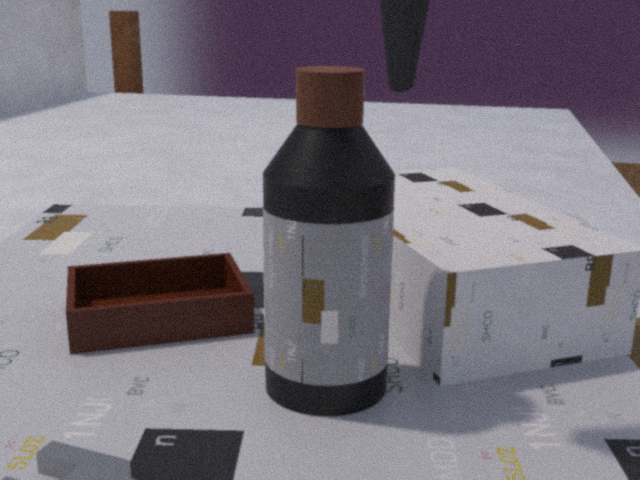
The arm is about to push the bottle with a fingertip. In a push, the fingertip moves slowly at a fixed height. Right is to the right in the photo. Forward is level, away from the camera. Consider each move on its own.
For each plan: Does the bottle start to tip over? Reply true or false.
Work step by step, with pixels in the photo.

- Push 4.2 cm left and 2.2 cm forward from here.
Center of mass: [327, 263]
Path: [401, 90] to [291, 83]
The push is 13.8 cm up, and the edge of the base is 2.8 cm past the center of mass.
Tipping takes table friction over about 0.2, and most tables have more.
Answer: true

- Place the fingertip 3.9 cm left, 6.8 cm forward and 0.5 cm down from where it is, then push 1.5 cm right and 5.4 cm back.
Center of mass: [327, 263]
Path: [301, 84] to [337, 99]
The push is 13.2 cm up, and the edge of the base is 2.8 cm past the center of mass.
Tipping takes table friction over about 0.2, and most tables have more.
Answer: true
